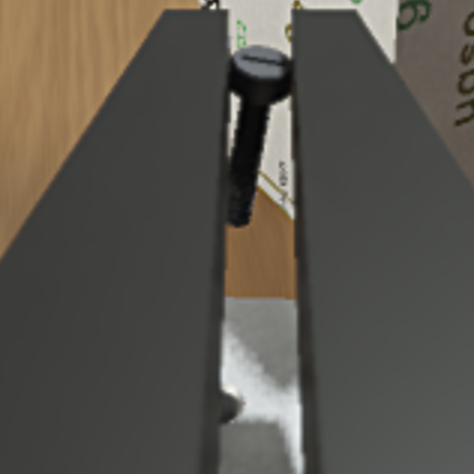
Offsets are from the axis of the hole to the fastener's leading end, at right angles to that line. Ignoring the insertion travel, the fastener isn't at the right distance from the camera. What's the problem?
It's too far from the camera.

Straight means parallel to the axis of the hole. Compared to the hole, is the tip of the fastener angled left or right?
Left.

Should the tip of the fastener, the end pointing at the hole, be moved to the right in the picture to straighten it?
Yes

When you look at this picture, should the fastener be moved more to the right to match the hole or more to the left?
left

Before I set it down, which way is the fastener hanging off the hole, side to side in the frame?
Right

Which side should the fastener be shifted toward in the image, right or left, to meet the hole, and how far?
Left, 2 mm
